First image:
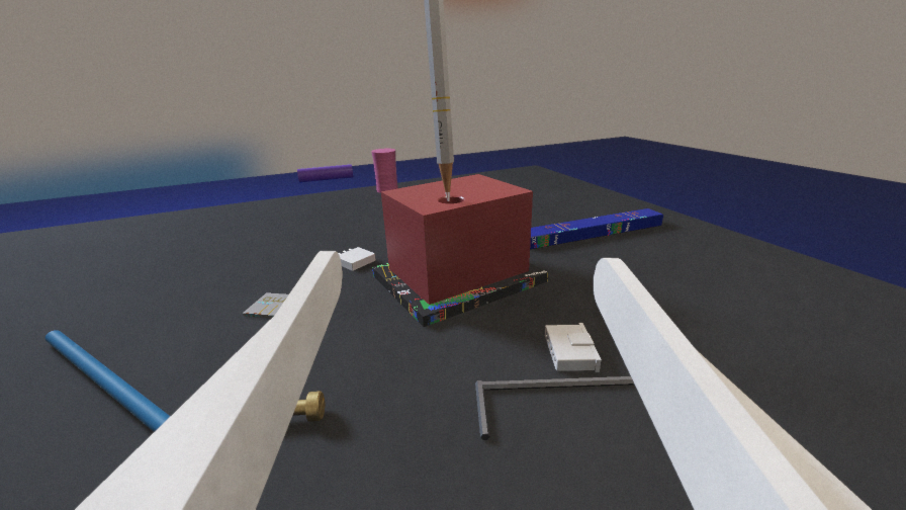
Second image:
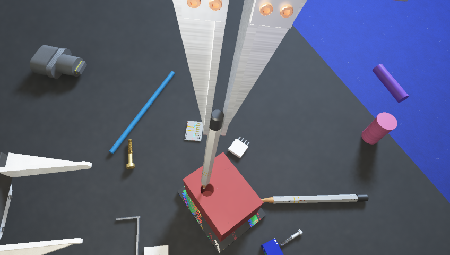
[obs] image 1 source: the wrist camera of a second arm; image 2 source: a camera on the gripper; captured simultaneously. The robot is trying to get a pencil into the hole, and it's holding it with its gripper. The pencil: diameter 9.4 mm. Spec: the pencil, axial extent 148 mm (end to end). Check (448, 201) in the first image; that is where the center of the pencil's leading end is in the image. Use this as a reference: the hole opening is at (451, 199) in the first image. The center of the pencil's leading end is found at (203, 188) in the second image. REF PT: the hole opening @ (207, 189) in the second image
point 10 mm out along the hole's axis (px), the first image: (450, 182)
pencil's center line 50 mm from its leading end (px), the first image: (441, 108)
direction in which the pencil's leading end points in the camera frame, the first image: [0.07, 0.94, 0.33]
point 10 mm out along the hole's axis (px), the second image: (206, 187)
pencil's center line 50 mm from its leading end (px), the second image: (207, 171)
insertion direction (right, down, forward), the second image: [-0.04, 0.48, 0.87]
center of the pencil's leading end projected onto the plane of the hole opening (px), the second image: (203, 188)
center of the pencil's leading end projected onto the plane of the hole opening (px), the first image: (448, 201)

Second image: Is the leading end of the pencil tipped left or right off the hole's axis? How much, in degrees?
left, 5°

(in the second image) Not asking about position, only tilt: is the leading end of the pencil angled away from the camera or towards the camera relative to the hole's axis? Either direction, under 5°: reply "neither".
neither

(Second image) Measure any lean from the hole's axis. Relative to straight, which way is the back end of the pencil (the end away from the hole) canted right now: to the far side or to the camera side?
Far side

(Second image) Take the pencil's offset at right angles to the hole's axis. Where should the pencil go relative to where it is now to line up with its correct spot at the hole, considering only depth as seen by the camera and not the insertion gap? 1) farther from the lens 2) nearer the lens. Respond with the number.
2
